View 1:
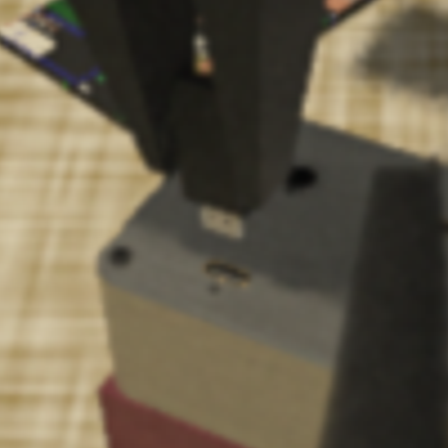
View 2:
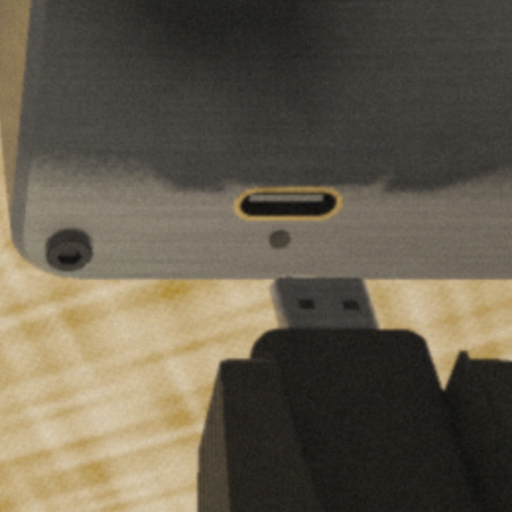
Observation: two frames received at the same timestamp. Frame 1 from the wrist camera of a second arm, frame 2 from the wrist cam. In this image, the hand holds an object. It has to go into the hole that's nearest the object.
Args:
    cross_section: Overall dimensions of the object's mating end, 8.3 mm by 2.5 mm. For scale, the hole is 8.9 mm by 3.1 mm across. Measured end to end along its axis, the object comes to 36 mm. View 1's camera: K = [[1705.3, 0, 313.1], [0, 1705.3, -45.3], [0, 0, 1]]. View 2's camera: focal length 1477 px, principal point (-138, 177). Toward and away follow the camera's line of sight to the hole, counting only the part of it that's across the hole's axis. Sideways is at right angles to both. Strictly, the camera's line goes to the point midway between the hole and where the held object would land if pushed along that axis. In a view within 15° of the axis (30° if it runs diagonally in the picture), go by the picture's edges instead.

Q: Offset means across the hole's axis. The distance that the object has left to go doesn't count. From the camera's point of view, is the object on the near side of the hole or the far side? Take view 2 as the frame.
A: The near side.
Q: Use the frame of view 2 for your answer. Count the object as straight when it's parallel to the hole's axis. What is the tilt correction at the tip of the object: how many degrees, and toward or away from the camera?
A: 2° away from the camera
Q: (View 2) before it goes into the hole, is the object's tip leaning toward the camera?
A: yes
